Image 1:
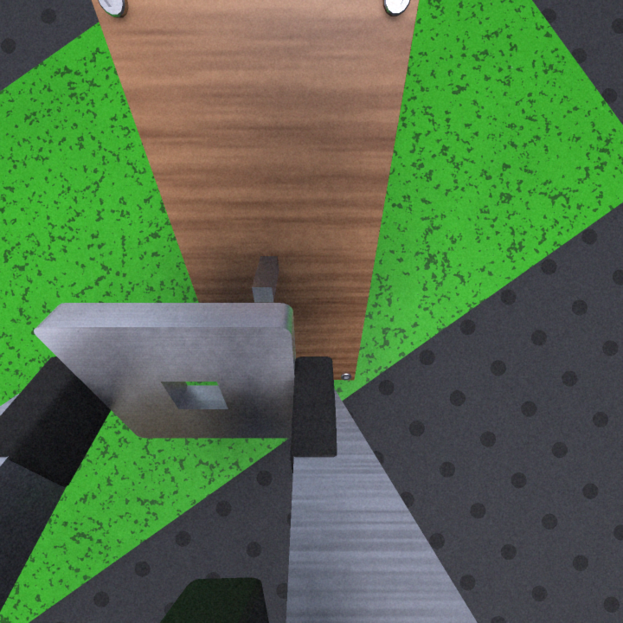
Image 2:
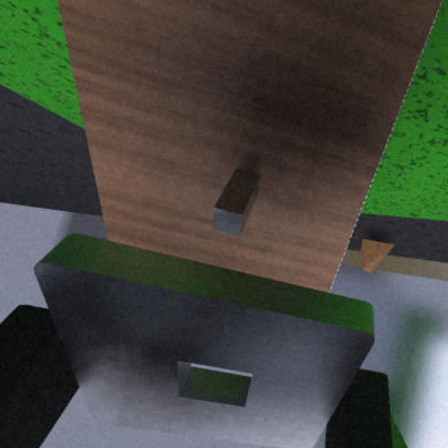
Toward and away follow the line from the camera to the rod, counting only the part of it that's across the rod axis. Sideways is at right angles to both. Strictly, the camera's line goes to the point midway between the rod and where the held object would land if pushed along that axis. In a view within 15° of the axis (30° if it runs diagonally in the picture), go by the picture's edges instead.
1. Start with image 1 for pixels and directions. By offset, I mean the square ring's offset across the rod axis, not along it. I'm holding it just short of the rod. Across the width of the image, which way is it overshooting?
To the left.
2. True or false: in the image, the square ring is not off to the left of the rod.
False
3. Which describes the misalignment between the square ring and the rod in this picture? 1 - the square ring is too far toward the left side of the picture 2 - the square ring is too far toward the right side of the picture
1
